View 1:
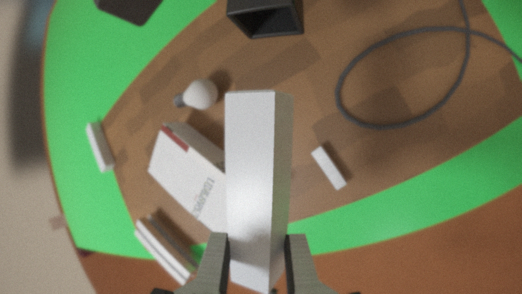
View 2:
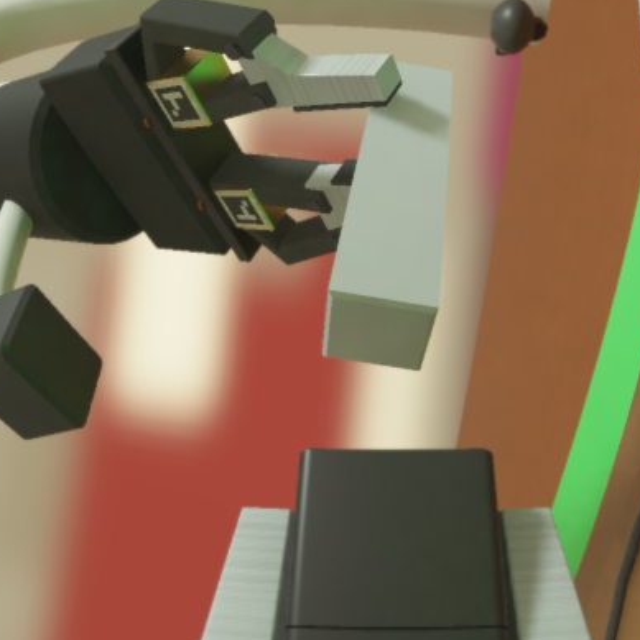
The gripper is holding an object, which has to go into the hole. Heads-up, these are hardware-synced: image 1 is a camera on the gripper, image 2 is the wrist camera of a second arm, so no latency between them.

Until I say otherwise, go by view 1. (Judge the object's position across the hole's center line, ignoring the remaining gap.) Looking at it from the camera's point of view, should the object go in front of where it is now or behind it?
behind

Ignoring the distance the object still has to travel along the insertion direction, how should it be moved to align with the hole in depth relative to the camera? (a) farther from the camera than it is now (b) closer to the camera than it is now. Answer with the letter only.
a

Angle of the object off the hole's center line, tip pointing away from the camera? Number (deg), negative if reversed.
-5

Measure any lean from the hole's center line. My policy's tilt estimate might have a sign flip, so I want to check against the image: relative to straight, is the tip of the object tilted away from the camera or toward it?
The tip is tilted toward the camera.

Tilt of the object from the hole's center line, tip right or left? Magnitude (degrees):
0°

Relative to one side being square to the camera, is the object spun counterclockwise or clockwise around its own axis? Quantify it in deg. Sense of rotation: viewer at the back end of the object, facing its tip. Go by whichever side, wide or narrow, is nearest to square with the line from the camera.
counterclockwise, 27°

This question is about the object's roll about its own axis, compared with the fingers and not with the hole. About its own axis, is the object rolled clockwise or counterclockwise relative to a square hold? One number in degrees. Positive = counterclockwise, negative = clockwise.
27

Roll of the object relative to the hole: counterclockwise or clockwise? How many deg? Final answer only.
counterclockwise, 8°

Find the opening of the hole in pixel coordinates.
(268, 24)

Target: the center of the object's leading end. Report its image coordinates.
(261, 92)

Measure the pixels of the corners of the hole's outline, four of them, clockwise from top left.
(232, 16), (288, 8), (298, 32), (252, 37)

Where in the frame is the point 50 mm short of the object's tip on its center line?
(259, 216)

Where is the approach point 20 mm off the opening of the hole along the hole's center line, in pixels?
(267, 68)

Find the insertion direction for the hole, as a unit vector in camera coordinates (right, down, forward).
[0.02, -1.00, -0.07]

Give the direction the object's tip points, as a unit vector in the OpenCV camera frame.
[0.02, -0.99, -0.16]

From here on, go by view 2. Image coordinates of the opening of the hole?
(396, 491)

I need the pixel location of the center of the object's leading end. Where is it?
(376, 336)

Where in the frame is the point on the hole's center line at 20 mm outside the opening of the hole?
(396, 387)

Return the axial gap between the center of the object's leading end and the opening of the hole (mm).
30.5 mm

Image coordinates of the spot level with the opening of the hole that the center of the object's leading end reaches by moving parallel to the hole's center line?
(373, 487)

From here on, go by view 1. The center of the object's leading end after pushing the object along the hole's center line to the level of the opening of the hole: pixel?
(262, 20)

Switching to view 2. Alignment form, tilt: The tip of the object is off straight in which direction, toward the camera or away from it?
The tip is off straight by 2° away from the camera.

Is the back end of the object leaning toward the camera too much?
Yes
